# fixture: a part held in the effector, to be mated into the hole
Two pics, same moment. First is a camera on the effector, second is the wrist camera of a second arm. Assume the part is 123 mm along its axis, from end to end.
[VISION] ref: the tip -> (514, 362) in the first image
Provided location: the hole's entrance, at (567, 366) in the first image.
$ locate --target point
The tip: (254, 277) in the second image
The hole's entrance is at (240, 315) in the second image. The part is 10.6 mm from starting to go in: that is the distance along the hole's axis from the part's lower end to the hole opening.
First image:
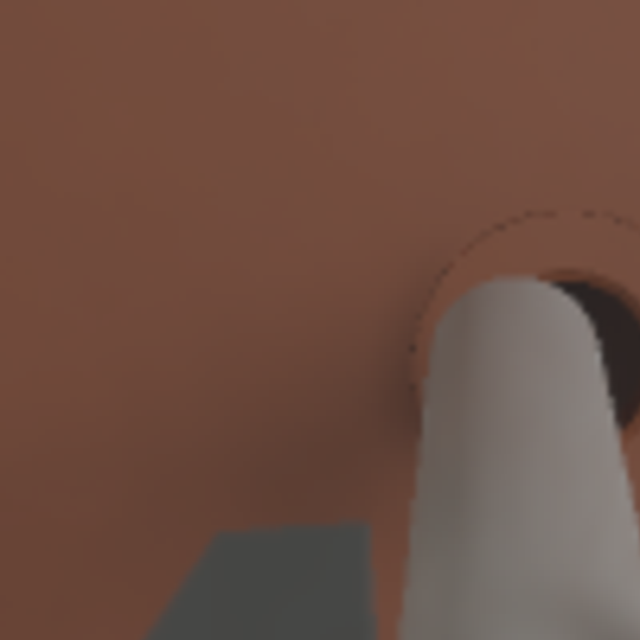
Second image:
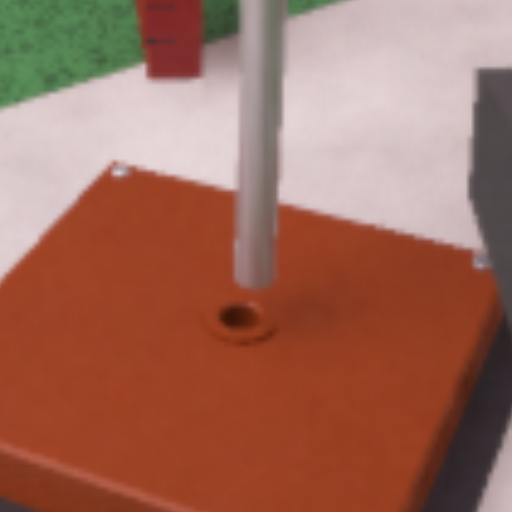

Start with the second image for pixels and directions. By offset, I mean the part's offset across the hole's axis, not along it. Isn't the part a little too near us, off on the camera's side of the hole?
Yes

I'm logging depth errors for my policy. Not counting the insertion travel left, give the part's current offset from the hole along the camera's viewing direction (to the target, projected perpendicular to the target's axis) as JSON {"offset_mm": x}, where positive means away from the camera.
{"offset_mm": -1.3}

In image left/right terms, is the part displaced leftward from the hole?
No

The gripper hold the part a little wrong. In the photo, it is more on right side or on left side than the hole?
Right side

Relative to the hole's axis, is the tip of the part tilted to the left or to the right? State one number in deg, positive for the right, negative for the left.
0

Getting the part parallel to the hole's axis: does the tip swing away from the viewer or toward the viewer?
away

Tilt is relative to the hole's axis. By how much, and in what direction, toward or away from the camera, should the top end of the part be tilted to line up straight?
2° toward the camera

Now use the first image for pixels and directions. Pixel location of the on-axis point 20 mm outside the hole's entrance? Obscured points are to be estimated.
(575, 397)

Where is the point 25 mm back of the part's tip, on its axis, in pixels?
(518, 427)

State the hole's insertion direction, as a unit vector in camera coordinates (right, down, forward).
[0.03, -0.11, 0.99]

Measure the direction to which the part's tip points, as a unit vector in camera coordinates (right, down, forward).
[0.03, -0.15, 0.99]

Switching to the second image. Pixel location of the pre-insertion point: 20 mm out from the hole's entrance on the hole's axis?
(242, 234)

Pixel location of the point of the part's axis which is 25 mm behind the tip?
(258, 168)

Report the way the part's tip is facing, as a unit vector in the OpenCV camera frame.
[0.02, 0.89, 0.46]

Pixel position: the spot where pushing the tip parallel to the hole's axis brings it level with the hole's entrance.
(253, 319)

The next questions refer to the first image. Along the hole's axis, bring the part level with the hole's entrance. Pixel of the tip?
(513, 347)

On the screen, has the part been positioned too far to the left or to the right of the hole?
It has been positioned too far to the left.

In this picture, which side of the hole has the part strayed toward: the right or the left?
It has strayed toward the left.
